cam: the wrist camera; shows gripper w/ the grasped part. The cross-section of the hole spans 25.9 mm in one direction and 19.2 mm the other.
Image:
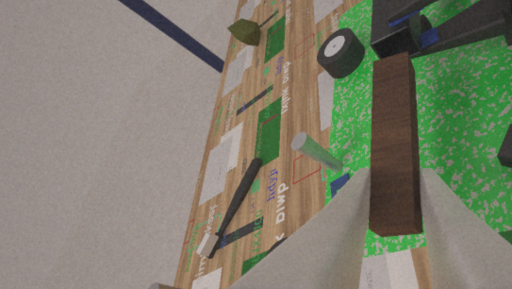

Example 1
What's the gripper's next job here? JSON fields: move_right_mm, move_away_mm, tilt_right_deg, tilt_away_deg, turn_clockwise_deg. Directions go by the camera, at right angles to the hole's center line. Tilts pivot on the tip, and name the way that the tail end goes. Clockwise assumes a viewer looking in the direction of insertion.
{"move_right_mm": 1.3, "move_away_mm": 1.4, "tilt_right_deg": -1, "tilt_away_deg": -1, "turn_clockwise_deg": -9}

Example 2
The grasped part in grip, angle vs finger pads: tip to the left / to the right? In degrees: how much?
Left, 1°

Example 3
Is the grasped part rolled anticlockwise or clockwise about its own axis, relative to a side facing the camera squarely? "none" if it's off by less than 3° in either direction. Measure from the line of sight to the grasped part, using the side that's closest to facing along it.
Anticlockwise

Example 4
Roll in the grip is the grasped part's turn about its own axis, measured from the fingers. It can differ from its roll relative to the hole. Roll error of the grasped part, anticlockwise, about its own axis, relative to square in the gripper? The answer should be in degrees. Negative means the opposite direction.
19
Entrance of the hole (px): [396, 48]
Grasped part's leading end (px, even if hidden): [394, 65]
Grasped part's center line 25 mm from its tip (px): [394, 95]
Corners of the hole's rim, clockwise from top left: [372, 45], [407, 29], [419, 51], [386, 66]
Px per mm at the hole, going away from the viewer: 1.3
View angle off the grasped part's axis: 43°
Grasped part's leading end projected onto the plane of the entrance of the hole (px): [394, 47]
